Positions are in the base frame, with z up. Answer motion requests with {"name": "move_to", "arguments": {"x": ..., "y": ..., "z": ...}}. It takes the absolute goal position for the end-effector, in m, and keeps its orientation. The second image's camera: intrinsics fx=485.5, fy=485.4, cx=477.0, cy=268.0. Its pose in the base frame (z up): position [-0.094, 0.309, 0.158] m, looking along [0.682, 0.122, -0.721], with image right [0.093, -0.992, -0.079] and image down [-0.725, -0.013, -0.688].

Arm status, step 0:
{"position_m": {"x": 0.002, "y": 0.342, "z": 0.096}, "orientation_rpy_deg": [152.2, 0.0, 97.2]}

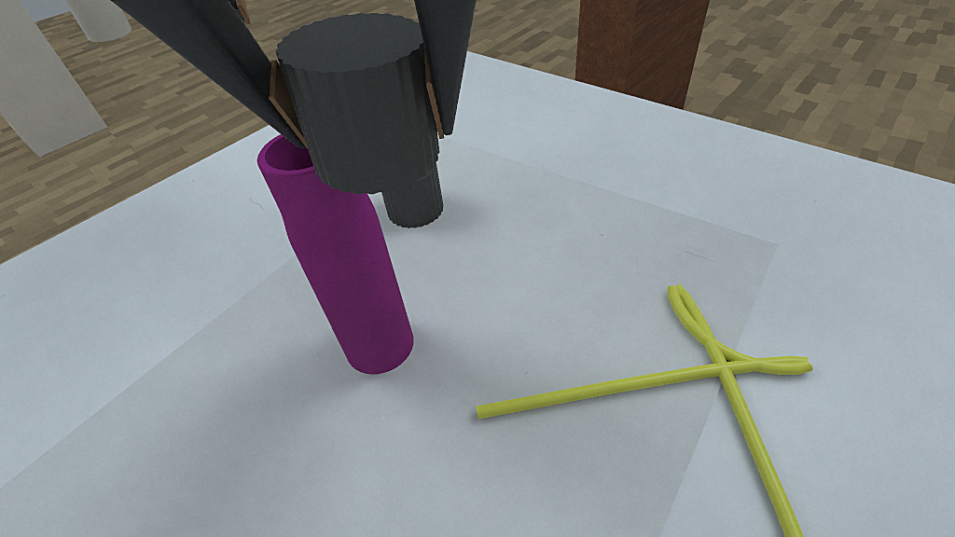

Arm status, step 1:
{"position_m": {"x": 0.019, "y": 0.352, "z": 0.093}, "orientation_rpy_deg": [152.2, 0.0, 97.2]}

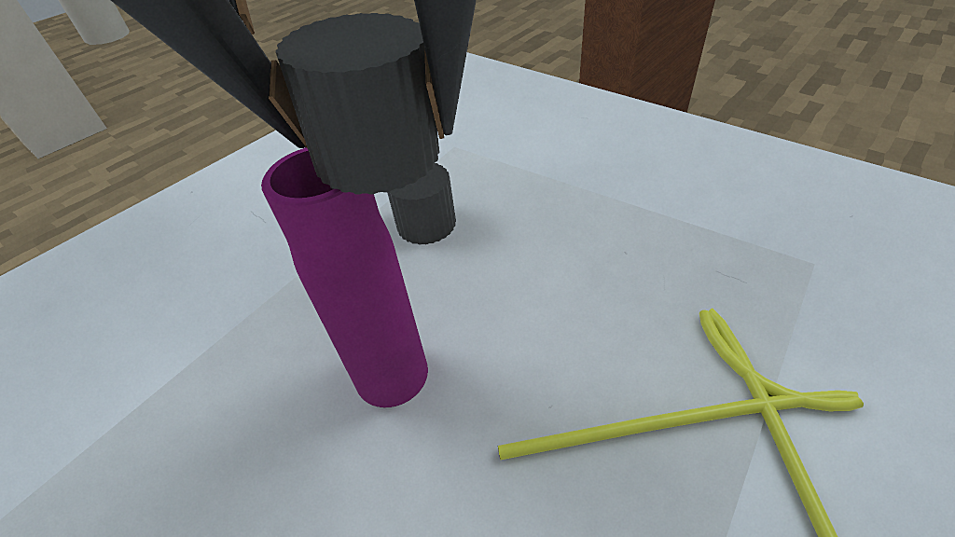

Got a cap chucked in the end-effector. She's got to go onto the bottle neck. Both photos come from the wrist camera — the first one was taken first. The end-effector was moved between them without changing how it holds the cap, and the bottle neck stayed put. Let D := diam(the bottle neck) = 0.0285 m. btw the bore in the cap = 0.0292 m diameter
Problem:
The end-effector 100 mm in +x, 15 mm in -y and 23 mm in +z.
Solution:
{"name": "move_to", "arguments": {"x": 0.119, "y": 0.337, "z": 0.116}}
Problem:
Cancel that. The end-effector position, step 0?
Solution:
{"x": 0.002, "y": 0.342, "z": 0.096}
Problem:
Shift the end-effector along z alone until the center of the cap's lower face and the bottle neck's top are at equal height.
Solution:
{"name": "move_to", "arguments": {"x": 0.019, "y": 0.352, "z": 0.091}}
